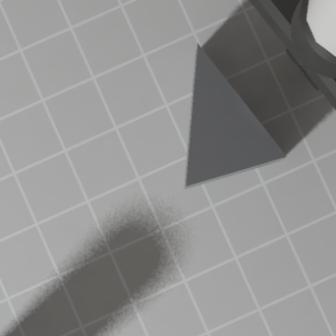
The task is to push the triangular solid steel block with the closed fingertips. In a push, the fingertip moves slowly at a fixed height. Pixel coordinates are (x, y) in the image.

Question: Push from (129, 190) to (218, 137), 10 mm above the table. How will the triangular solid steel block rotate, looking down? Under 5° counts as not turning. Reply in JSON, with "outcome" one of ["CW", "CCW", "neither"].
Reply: {"outcome": "CCW"}
